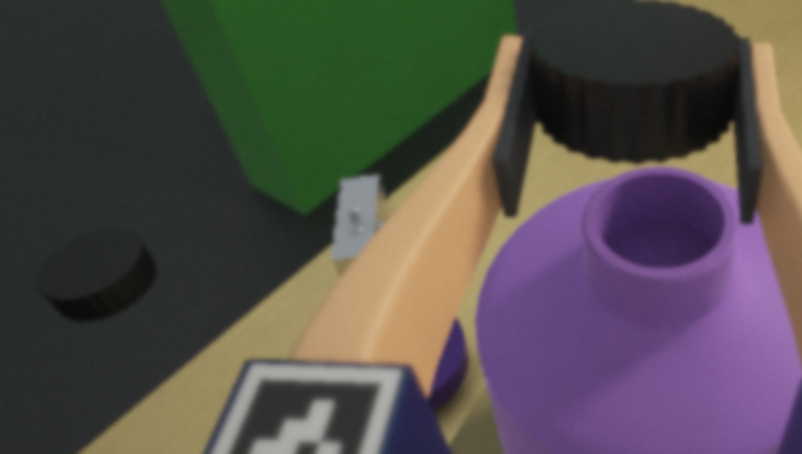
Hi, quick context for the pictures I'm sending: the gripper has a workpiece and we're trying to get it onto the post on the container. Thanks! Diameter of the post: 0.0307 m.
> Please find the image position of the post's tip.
(660, 218)
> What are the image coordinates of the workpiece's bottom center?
(635, 110)
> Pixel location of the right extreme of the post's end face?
(736, 218)
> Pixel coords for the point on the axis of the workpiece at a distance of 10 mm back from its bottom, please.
(635, 58)
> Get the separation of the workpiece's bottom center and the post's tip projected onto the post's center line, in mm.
24.1
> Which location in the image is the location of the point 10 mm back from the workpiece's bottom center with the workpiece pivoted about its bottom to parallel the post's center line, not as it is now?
(635, 63)
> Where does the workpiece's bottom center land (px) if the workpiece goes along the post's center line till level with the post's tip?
(635, 204)
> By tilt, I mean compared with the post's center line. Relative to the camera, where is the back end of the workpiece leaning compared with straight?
Away from the camera
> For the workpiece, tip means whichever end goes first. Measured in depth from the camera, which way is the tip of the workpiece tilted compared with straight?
Toward the camera
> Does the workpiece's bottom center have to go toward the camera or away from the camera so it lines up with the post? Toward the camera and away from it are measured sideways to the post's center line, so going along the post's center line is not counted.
Toward
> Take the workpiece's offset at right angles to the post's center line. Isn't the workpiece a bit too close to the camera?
No
